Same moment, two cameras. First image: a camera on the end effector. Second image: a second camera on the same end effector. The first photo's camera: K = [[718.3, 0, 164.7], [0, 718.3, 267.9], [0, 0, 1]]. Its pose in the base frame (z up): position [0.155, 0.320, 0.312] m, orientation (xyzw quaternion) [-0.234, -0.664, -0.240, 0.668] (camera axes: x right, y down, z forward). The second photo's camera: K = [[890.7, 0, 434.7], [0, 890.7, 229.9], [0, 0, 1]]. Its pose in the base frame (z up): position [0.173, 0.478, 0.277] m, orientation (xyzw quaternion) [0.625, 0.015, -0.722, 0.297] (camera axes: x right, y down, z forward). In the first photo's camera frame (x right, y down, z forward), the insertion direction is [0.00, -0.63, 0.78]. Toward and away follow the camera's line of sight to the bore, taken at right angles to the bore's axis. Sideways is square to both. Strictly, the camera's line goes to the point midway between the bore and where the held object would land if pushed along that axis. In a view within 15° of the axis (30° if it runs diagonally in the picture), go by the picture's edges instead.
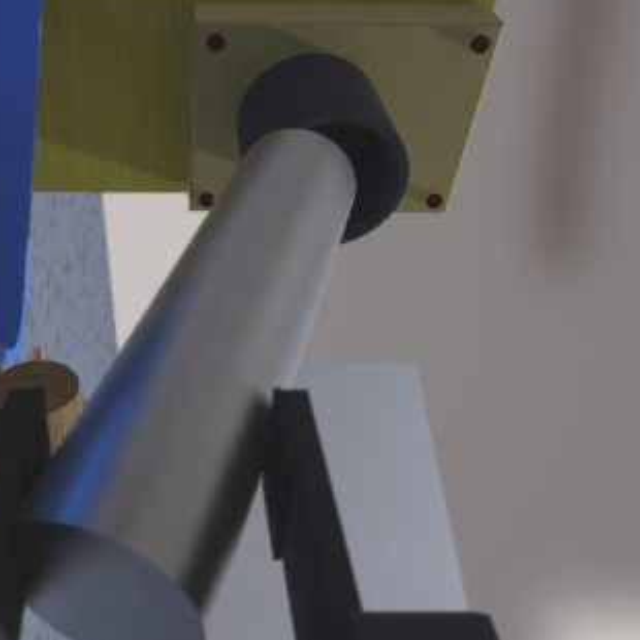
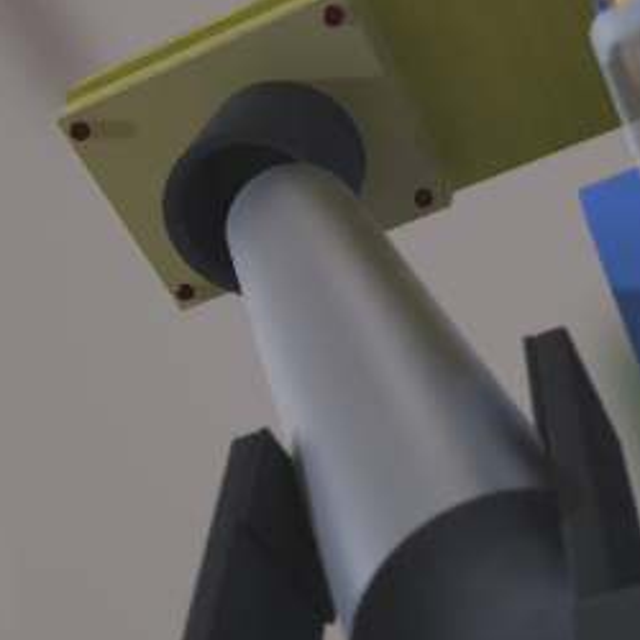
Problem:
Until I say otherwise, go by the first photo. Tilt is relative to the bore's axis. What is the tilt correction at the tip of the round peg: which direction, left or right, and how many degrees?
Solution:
Left, 18°
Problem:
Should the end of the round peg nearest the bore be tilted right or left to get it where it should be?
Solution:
left
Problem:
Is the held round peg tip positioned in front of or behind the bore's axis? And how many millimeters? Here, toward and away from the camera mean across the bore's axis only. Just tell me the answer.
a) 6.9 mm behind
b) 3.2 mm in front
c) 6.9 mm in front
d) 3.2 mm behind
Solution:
c
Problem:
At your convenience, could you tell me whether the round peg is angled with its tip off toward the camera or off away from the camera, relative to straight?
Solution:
Away
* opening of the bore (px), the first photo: [327, 184]
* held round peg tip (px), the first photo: [296, 183]
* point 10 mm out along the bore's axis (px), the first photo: [335, 206]
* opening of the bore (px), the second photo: [254, 218]
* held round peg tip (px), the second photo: [295, 228]
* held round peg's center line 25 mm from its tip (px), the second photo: [318, 272]
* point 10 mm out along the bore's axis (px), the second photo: [244, 239]
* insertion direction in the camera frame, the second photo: [0.04, -0.45, 0.89]
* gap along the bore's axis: 5.4 mm
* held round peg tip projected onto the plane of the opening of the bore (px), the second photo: [300, 217]
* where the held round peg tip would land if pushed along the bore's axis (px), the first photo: [293, 171]
